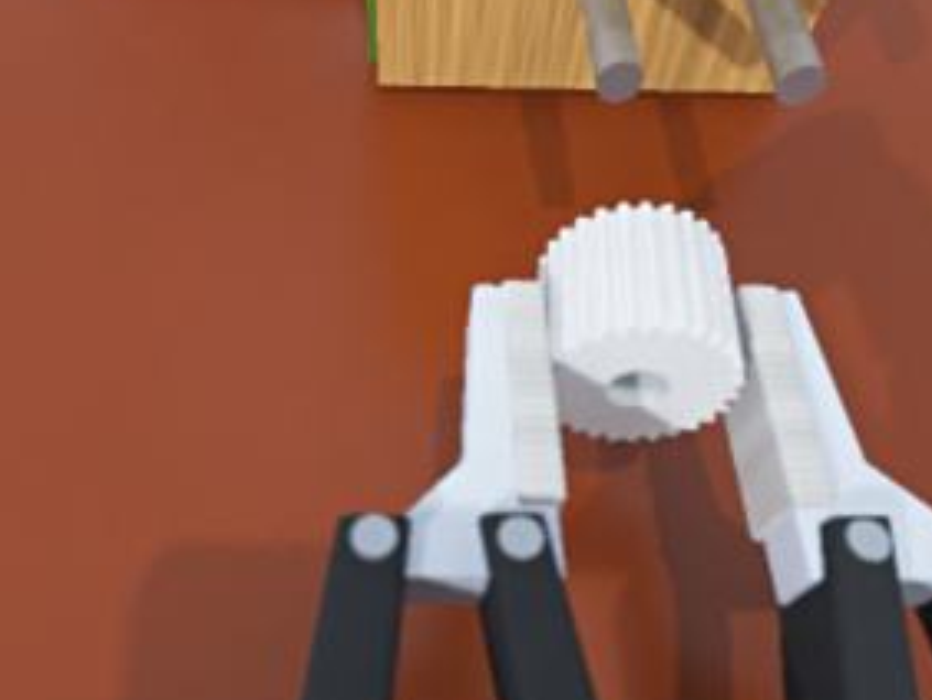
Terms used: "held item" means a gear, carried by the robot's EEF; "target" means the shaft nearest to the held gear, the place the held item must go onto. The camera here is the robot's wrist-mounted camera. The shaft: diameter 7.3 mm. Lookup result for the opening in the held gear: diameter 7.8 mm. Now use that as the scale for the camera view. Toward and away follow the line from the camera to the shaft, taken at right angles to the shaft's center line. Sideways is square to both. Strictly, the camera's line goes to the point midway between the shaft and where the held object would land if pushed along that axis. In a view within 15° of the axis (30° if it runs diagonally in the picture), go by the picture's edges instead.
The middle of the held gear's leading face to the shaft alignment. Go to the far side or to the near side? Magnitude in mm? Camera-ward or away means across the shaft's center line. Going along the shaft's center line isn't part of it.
Near side, 2.8 mm
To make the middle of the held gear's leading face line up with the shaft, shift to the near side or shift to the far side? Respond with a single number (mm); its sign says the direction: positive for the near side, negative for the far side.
2.8
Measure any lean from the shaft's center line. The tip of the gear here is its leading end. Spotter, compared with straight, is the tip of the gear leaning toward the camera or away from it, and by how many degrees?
Away from the camera, 4°
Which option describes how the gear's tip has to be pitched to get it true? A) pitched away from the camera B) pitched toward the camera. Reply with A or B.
B
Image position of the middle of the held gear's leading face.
[629, 271]
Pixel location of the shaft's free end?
[619, 82]
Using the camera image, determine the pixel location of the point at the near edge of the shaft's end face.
[616, 62]
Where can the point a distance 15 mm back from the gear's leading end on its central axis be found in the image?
[635, 358]
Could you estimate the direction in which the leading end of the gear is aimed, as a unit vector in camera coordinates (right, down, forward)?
[0.08, -0.84, 0.53]
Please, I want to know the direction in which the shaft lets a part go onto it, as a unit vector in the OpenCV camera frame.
[-0.01, -0.87, 0.50]
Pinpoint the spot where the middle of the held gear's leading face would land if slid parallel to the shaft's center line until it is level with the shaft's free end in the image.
[599, 103]
